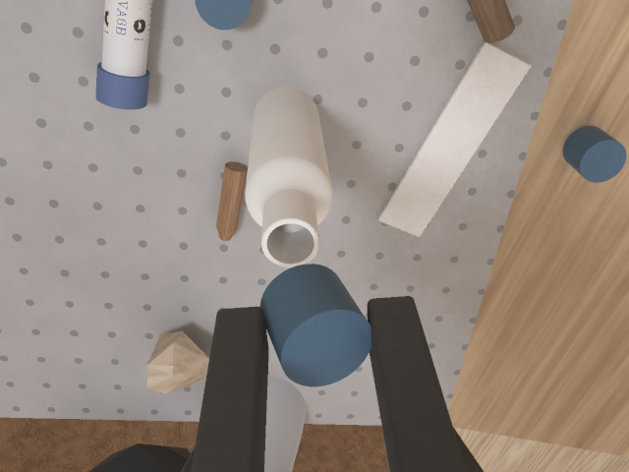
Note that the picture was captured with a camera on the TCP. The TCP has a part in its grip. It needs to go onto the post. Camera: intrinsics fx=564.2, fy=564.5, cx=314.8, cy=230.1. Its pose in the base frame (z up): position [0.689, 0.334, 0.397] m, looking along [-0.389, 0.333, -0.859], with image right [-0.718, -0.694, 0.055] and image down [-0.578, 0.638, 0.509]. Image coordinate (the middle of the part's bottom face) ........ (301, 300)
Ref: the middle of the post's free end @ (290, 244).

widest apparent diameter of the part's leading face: 87 px
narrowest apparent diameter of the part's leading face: 66 px
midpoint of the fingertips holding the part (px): (316, 326)
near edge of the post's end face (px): (289, 218)
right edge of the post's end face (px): (319, 242)
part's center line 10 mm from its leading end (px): (317, 329)
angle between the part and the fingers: 16°
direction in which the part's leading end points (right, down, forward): [-0.32, -0.47, 0.82]
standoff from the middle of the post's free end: 0.0267 m
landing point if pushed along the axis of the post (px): (298, 235)
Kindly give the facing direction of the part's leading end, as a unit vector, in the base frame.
[0.19, 0.19, -0.96]
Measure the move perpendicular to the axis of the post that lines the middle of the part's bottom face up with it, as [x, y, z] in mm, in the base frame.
[-0.4, 3.2, 0.0]
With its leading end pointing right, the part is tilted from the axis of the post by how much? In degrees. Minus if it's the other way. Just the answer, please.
-16
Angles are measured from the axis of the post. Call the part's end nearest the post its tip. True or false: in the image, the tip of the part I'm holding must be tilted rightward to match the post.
True
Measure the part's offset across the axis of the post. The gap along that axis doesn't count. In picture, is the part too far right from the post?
Yes
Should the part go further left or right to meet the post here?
left
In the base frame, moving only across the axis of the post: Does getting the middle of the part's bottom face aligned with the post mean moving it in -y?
no
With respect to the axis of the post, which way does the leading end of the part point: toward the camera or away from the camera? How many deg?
0°
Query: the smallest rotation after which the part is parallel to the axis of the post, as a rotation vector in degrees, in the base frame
[-11, 11, 0]
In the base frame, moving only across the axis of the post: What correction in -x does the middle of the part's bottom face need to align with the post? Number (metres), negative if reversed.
+0.0004
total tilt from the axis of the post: 16°
